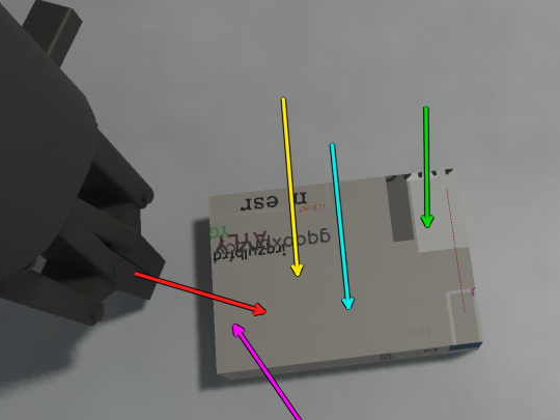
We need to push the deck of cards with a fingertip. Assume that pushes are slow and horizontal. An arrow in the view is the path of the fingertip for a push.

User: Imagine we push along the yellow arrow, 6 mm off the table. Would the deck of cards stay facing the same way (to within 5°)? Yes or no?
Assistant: No
